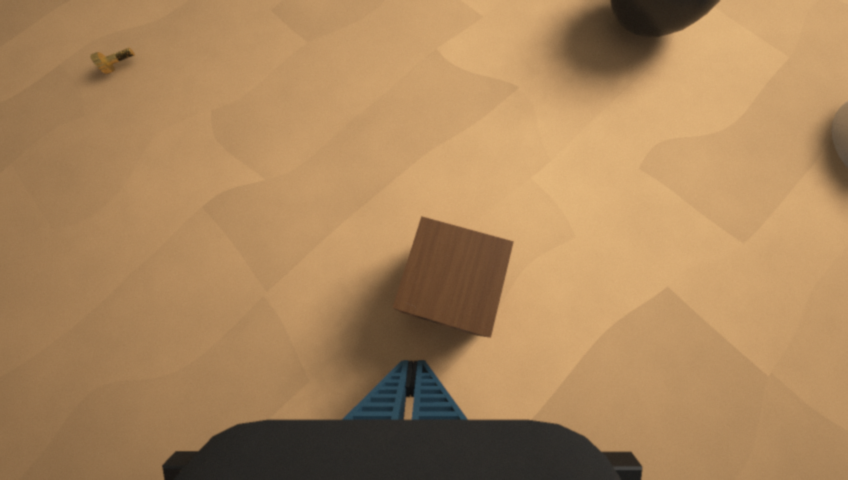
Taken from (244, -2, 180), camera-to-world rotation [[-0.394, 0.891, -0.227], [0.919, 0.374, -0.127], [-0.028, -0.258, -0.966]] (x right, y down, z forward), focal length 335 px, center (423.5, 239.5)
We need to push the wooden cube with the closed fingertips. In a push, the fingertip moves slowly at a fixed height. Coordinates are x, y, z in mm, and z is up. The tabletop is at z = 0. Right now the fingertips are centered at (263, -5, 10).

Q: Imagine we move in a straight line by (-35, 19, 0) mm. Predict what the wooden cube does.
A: It slides, and turns counterclockwise by about 30° (seen from above).

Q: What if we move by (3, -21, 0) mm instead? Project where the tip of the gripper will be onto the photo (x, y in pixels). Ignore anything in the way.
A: (371, 352)
